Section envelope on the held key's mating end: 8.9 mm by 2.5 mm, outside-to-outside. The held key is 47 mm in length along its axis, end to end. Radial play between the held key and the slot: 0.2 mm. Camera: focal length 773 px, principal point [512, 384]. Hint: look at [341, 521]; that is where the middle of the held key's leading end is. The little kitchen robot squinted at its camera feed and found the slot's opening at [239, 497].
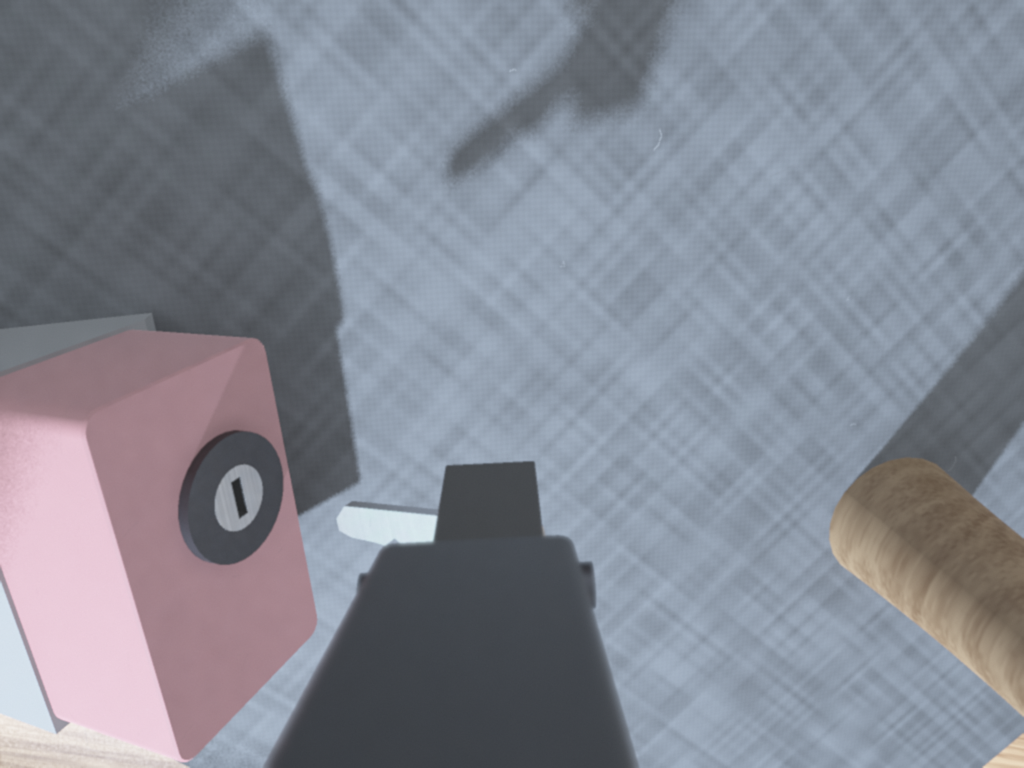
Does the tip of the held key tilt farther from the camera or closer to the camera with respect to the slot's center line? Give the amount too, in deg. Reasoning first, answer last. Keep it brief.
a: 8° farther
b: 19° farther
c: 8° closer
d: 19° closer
Tip at [341, 521]
20 mm back along its center line: [419, 531]
If it were straight, that would be at [426, 536]
The difference has a component of 6.5 px closer to the camera
At about 2.39 px/mm, that's 6.5 / 2.39 = 2.7 mm
Its tail end leans asin(2.7 / 20) = 8° that way, so its tip points farther from the camera
Answer: a

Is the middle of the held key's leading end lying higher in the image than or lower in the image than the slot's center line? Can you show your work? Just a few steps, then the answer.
Tip at [341, 521], slot at [239, 497]
Gap along the axis ≈ 28.9 mm
Pushed straight in, it lands at [233, 502]
Its miss has a component of 5.8 px down in the image
Scale that way ≈ 4.6 px/mm
Offset = 5.8 / 4.6 = 1.3 mm
Answer: lower

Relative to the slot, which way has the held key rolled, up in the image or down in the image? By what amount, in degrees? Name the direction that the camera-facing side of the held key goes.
up, 2°

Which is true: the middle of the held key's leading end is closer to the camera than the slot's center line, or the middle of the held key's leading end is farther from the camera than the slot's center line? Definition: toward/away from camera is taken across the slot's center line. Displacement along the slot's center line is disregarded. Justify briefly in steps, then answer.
Tip at [341, 521], slot at [239, 497]
Gap along the axis ≈ 28.9 mm
Pushed straight in, it lands at [233, 502]
Its miss has a component of 4.9 px closer to the camera
Scale that way ≈ 3.09 px/mm
Offset = 4.9 / 3.09 = 1.6 mm
Answer: closer

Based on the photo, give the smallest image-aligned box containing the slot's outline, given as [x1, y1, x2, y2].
[230, 476, 248, 519]

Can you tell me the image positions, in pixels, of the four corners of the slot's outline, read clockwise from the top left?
[230, 482], [240, 476], [248, 512], [238, 519]

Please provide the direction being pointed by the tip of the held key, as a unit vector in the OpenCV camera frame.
[-0.87, 0.00, 0.50]

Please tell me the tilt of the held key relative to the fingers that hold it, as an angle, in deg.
61°

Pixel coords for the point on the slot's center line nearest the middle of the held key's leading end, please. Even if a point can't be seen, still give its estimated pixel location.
[347, 516]
